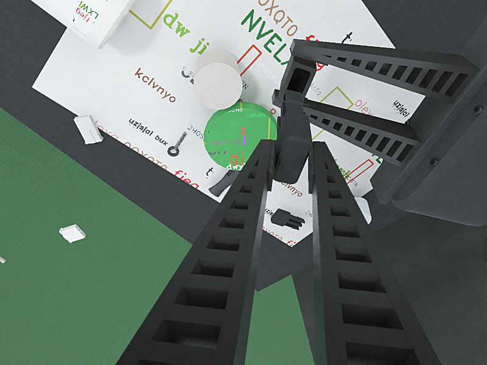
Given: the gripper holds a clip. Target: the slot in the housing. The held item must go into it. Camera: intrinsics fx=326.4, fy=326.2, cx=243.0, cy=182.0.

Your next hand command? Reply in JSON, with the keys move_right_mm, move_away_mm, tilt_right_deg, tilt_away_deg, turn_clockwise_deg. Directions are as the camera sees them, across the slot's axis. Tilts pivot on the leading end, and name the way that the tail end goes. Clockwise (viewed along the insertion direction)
{"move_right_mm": 2.7, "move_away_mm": -0.4, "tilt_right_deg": -4, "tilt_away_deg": -3, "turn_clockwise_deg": 4}

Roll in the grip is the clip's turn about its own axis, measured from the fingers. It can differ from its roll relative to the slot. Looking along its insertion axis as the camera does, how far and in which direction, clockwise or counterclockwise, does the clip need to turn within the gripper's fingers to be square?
It needs to turn 15° counterclockwise in the fingers.

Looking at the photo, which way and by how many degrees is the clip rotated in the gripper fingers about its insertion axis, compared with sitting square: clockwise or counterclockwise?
clockwise, 15°

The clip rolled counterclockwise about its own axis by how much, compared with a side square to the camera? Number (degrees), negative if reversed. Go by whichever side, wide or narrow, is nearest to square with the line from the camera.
-19
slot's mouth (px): [296, 86]
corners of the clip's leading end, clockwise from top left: [286, 89], [301, 92], [291, 122], [276, 119]
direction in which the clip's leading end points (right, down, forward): [0.08, -0.66, 0.75]
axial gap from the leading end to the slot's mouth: 22.5 mm
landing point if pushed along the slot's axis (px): [290, 87]
